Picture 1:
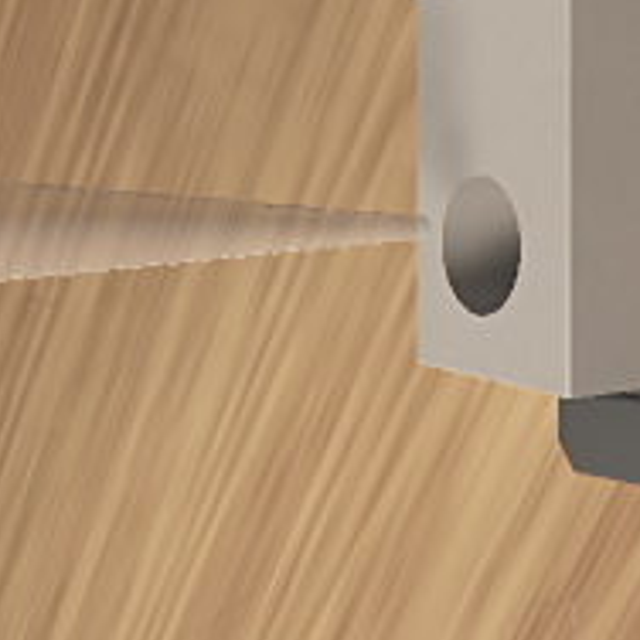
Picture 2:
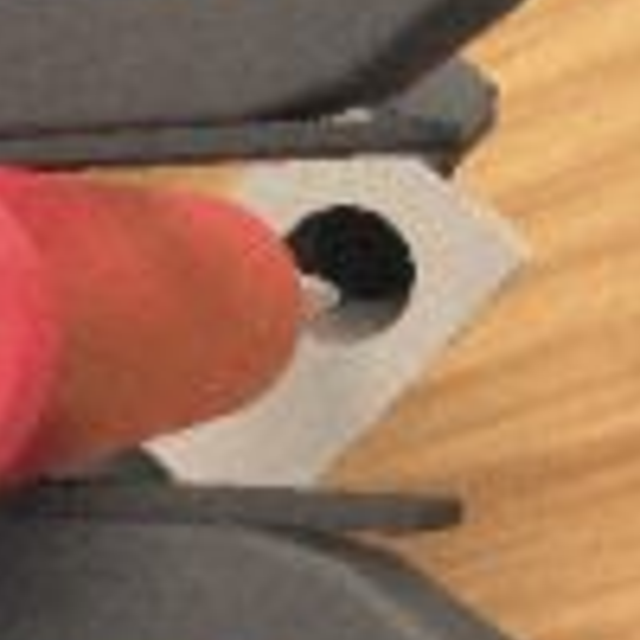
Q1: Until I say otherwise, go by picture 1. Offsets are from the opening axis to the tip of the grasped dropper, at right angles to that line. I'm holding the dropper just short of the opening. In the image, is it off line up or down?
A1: up
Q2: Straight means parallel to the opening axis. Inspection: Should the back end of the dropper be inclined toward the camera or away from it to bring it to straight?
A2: The back end should be inclined 6° away from the camera.
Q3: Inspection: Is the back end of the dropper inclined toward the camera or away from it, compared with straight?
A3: The back end is inclined 6° toward the camera.
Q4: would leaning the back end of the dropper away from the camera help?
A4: yes
